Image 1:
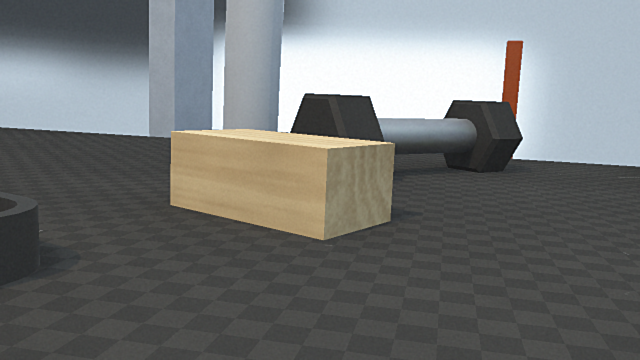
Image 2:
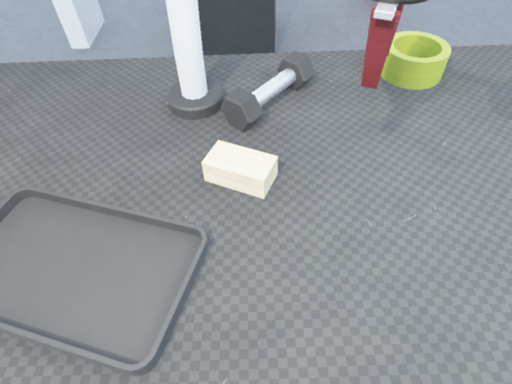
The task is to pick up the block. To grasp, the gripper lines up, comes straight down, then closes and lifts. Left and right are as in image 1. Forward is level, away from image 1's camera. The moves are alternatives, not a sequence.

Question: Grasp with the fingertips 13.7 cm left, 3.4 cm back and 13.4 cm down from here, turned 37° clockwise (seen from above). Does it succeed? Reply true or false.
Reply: false

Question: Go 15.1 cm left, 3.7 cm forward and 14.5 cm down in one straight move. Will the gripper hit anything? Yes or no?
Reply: Yes

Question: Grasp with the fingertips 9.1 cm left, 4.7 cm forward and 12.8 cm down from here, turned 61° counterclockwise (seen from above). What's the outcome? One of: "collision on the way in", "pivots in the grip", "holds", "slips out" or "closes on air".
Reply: closes on air

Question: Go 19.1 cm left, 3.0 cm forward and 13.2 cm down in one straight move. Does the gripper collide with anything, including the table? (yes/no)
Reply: yes

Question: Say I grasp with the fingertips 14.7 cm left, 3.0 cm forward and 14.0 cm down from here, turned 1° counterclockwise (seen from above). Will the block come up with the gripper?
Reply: Yes.

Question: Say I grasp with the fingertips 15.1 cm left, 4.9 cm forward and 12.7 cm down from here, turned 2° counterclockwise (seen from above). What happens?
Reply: A finger hits the block on the way in.

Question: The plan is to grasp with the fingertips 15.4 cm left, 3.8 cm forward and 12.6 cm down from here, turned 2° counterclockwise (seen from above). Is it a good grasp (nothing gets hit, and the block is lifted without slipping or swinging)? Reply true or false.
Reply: true

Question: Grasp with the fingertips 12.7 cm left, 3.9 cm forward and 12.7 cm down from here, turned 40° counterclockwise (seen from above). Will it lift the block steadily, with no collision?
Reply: No

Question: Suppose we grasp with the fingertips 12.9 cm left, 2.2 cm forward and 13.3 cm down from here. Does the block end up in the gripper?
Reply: Yes

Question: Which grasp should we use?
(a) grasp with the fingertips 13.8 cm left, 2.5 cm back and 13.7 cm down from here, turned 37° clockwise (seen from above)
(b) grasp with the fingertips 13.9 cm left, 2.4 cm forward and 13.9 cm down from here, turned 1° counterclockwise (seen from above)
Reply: (b)
